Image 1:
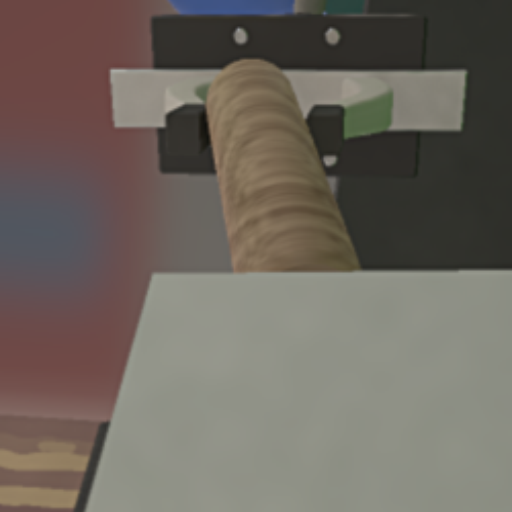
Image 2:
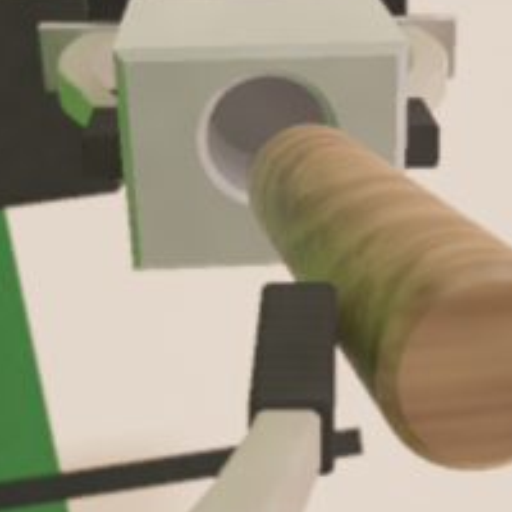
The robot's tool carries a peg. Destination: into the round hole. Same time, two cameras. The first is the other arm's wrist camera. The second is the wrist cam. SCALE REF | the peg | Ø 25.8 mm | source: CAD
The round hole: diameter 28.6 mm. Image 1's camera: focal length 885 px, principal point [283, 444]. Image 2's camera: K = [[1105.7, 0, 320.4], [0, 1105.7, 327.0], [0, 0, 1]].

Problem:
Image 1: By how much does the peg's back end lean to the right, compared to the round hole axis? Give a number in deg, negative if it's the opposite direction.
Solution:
-6
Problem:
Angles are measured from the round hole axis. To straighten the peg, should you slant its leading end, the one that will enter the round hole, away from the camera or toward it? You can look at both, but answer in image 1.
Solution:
toward
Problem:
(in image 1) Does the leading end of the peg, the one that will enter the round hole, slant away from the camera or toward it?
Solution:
away
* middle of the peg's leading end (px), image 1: [306, 312]
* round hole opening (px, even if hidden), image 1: [353, 383]
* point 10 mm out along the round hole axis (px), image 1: [349, 355]
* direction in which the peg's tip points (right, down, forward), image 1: [0.13, 0.66, -0.74]
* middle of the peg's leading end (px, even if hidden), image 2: [308, 186]
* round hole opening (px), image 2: [268, 140]
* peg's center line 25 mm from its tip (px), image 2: [333, 212]
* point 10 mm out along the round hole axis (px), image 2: [270, 154]
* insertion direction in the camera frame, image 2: [-0.08, -0.45, 0.89]
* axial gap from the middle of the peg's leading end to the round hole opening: 29.7 mm
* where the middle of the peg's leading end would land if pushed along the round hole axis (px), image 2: [298, 142]
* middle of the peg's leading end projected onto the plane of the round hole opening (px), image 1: [313, 387]
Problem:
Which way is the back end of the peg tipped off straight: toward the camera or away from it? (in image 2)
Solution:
The back end is tipped toward the camera.
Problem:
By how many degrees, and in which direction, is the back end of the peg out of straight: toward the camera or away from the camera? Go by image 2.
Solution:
7°, toward the camera
